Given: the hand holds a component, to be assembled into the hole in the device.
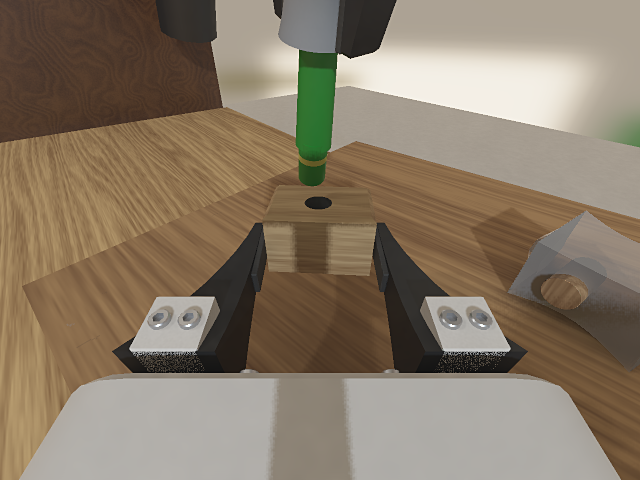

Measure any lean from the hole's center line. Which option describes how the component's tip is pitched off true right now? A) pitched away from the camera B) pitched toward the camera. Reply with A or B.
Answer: A
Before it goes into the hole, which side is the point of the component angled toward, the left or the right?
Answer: It's angled toward the left.
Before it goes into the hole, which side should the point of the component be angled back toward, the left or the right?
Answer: It should be angled back toward the right.
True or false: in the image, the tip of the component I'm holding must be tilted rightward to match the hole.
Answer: True
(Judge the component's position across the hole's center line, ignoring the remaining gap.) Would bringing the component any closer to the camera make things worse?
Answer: No
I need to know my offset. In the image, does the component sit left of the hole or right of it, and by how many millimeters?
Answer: Left of it, 3.0 mm
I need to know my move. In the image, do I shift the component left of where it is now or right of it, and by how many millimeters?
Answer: Right of it, 3.0 mm
